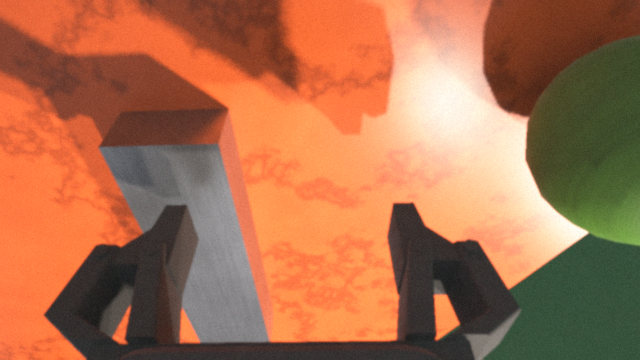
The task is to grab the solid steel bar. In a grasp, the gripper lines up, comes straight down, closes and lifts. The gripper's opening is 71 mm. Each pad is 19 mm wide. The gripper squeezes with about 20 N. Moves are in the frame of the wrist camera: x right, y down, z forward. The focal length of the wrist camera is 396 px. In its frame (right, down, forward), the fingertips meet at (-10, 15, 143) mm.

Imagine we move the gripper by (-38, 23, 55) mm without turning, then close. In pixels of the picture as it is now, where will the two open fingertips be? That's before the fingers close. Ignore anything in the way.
(152, 257) and (294, 256)

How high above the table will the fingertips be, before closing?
12 mm

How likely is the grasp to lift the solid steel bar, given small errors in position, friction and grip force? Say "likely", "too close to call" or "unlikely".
likely
